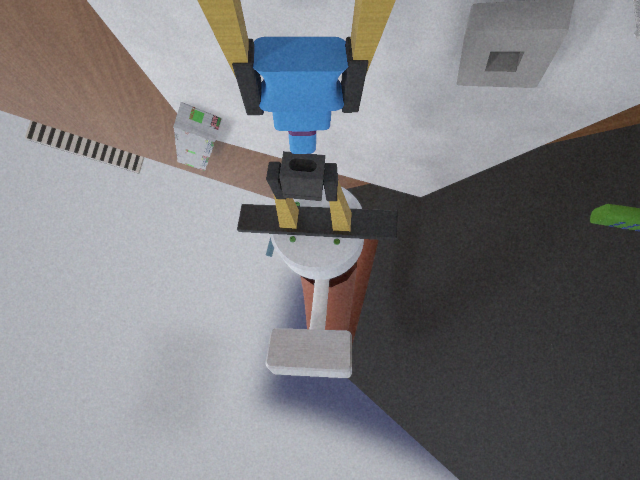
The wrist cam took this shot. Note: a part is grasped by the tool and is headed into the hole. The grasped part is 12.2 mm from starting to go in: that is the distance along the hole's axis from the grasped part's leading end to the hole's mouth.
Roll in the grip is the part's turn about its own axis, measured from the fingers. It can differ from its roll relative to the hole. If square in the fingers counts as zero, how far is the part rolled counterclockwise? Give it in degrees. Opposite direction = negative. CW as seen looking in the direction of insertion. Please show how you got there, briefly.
Across its leading end, its midline runs from (290, 149) to (315, 149)
Square in the fingers, that would run from (290, 149) to (315, 149)
So it's rolled about 0°
=> 0
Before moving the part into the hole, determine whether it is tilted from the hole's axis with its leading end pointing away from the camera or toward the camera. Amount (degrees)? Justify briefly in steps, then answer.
If it were straight, the part would be seen about 35° from end-on
It's seen about 40° from end-on
Its back end leans 40 - 35 = 5° away from the camera, so its leading end points toward the camera
=> toward, 5 deg
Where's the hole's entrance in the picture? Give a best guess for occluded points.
(302, 165)
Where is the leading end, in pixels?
(302, 149)
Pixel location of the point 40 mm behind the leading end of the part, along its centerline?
(301, 76)
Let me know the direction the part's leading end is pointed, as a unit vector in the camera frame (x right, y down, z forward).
[-0.03, 0.40, 0.91]
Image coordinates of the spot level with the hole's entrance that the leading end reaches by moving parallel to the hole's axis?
(303, 163)
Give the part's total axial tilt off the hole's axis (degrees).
6 deg
